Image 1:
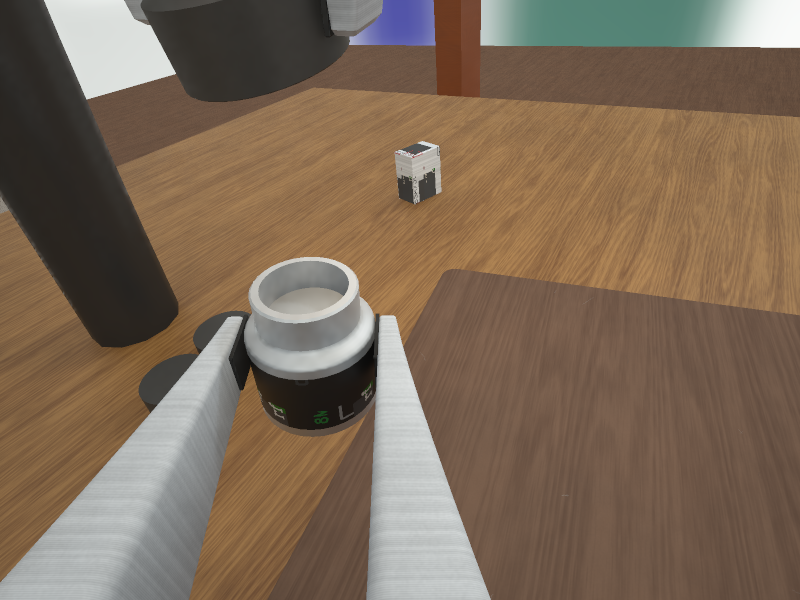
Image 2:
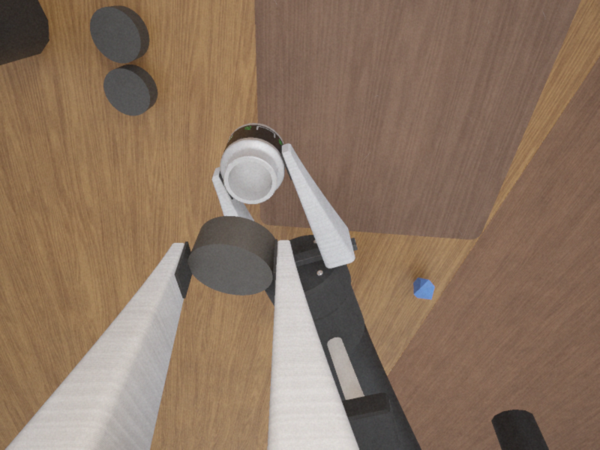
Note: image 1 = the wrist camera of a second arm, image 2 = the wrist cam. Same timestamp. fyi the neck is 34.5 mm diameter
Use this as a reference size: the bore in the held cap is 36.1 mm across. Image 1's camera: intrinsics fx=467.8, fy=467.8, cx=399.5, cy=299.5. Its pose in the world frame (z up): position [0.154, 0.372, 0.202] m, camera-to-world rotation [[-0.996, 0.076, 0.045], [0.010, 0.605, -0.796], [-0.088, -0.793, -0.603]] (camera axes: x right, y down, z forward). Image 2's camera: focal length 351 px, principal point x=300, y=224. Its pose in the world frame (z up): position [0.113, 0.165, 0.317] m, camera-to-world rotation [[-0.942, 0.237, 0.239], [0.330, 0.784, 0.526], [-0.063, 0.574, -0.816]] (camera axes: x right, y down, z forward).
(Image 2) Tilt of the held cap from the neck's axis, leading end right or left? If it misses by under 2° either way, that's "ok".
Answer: right

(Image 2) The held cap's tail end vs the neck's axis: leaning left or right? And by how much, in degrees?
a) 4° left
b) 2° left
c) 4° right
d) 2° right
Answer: a

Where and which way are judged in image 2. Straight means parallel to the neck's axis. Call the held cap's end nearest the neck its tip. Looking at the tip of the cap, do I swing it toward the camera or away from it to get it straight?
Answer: Away

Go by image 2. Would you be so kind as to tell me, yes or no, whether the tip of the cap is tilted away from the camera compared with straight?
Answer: No

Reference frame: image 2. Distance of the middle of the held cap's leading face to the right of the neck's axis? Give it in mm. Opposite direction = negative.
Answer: 0

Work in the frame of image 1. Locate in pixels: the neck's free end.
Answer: x=304, y=285

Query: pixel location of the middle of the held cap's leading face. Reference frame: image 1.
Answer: x=267, y=61

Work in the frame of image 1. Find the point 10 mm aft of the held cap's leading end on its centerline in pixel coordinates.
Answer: x=249, y=13

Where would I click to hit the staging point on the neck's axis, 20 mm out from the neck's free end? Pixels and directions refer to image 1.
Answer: x=295, y=230

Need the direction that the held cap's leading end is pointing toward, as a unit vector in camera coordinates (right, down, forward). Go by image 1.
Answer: [0.19, 0.66, 0.72]

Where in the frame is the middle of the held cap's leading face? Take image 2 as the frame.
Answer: x=238, y=243

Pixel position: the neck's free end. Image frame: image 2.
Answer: x=250, y=181

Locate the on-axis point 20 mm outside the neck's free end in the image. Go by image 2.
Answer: x=247, y=197

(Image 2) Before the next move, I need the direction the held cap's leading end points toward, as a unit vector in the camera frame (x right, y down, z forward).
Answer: [0.11, -0.72, 0.68]

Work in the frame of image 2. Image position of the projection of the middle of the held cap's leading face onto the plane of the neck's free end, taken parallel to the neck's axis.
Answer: x=250, y=182

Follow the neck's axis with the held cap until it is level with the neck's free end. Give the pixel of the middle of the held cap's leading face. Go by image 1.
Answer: x=304, y=286
